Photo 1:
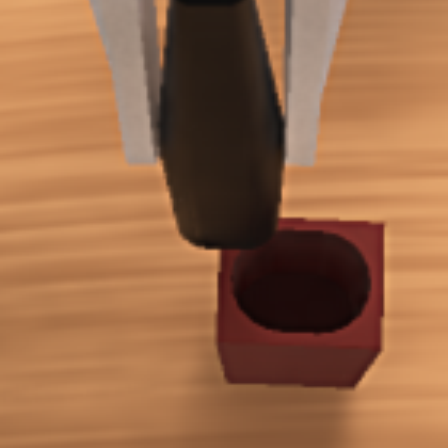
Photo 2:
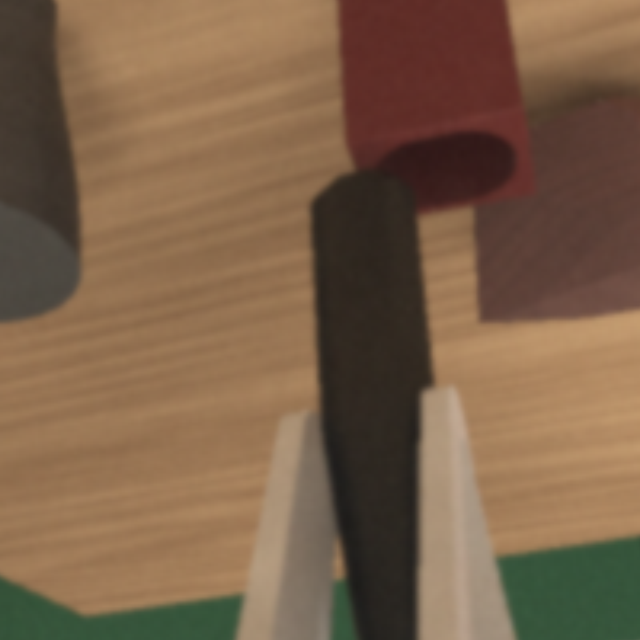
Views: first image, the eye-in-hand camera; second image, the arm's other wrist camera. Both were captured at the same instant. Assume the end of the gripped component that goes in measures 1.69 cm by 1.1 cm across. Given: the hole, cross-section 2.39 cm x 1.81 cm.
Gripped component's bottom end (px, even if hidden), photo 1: [227, 223]
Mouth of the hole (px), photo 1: [301, 280]
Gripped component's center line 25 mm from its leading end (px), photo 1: [224, 177]
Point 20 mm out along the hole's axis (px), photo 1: [305, 253]
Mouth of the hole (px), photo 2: [444, 171]
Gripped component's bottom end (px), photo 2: [360, 183]
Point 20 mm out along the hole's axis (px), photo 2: [455, 272]
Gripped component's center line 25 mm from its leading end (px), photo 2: [371, 317]
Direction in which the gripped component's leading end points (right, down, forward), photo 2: [-0.04, -0.88, 0.48]
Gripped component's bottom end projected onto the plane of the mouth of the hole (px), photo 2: [359, 155]
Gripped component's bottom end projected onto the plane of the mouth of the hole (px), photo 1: [228, 232]

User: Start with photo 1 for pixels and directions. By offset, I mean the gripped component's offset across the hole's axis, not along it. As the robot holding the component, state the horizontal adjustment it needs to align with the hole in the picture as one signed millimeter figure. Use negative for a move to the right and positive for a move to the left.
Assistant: -12 mm

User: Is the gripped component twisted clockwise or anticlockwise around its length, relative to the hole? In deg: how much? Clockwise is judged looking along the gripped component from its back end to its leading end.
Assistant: 1.4° anticlockwise

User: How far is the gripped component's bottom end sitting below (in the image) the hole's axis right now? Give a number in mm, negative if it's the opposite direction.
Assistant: -9

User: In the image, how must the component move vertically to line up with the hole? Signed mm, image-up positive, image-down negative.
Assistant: -9 mm
